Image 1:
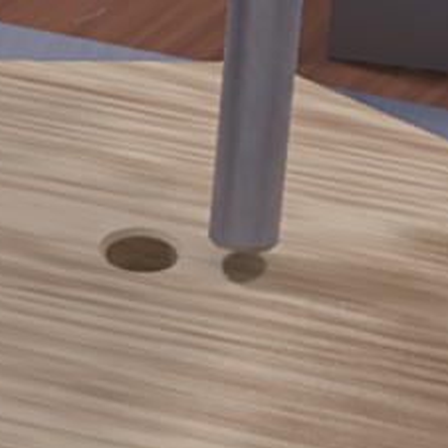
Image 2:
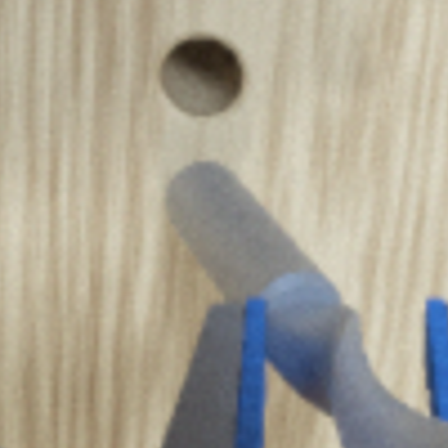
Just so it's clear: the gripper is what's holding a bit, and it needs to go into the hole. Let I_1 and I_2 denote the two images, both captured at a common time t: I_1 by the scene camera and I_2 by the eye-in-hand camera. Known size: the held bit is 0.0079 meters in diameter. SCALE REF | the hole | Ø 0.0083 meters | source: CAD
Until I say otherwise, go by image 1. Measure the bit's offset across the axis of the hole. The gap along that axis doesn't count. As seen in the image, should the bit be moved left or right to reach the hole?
Left
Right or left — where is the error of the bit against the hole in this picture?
Right
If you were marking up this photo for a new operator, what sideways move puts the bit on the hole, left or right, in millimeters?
Left, 11.2 mm
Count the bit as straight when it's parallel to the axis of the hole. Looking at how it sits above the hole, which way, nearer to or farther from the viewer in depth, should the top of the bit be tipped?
Toward the viewer
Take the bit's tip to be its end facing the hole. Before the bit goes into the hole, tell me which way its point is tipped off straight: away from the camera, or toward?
Toward
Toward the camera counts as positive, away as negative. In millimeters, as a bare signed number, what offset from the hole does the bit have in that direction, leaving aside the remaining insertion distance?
1.9
